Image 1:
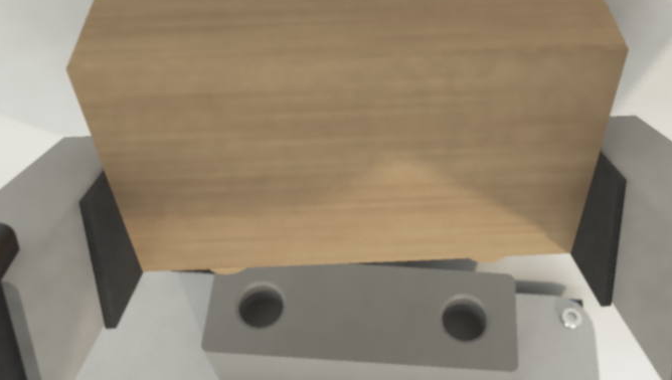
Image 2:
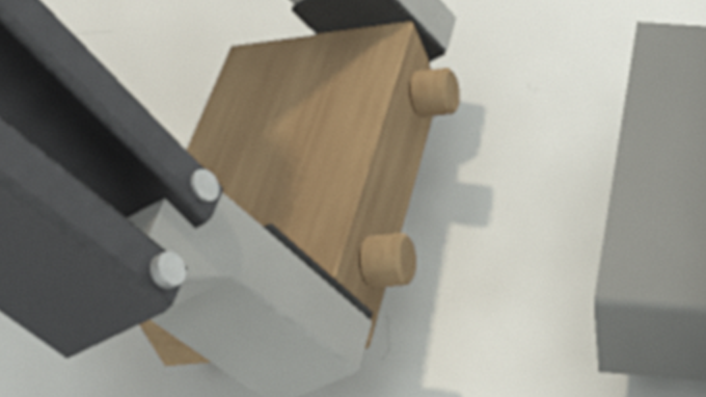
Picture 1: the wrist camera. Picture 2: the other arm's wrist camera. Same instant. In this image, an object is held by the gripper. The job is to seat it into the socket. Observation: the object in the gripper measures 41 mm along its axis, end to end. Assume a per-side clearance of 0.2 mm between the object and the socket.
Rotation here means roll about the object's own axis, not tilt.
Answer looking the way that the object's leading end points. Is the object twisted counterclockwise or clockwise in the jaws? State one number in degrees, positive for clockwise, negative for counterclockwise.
0

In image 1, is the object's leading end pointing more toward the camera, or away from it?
away
